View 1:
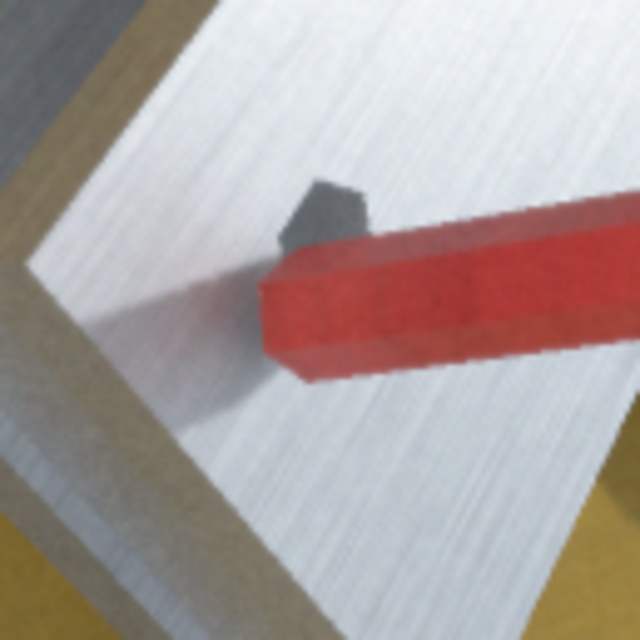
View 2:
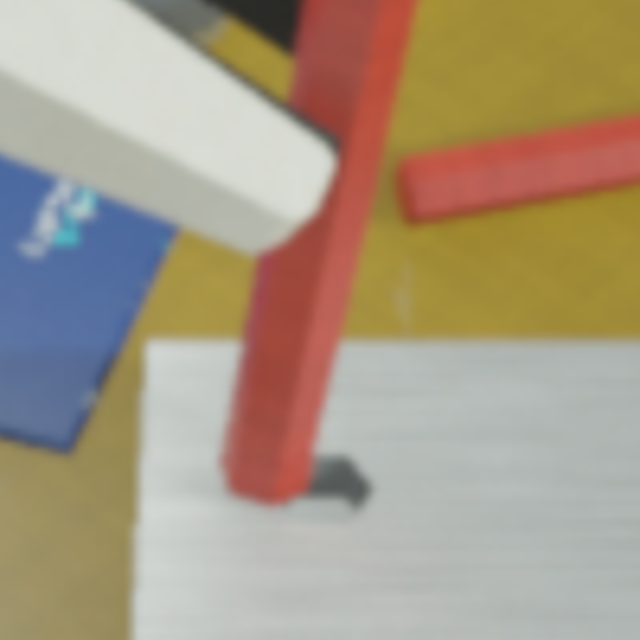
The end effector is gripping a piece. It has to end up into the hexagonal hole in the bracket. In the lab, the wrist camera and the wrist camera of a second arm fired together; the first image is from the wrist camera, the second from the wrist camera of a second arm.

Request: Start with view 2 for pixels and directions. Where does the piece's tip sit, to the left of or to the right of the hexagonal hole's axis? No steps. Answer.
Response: Left

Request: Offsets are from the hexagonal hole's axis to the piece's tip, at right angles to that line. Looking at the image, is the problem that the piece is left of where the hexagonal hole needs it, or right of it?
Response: It's left of it.

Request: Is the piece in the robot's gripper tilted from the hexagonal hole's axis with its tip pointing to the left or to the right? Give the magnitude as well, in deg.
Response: Left, 8.8°

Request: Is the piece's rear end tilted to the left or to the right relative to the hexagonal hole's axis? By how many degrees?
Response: Right, 8.8°

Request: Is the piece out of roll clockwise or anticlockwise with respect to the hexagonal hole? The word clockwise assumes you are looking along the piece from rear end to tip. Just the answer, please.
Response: Clockwise

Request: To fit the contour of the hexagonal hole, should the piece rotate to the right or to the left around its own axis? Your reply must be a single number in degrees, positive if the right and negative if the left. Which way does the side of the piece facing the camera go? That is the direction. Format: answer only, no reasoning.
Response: 18.6

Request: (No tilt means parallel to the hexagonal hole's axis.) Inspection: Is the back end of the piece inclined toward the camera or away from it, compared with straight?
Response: The back end is inclined 6.7° away from the camera.

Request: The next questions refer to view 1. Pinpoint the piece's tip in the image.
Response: [294, 316]

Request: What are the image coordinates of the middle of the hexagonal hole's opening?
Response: [328, 249]

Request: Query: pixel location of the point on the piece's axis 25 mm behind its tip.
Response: [626, 265]

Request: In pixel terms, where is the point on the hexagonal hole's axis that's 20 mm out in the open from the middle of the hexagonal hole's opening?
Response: [582, 271]

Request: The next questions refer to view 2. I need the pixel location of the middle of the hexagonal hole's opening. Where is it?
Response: [321, 489]

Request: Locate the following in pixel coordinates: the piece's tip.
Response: [260, 481]

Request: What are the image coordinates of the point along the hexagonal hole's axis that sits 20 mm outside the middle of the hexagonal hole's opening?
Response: [326, 331]

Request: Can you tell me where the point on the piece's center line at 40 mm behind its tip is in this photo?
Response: [340, 103]

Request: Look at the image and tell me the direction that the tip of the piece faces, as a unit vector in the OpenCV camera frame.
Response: [-0.13, 0.70, 0.70]

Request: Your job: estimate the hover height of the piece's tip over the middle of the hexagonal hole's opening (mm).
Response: 0.8 mm

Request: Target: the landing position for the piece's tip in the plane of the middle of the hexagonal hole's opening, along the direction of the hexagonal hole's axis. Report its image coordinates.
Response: [260, 487]

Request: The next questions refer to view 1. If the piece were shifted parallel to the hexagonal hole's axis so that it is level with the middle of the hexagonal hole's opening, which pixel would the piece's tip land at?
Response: [284, 315]
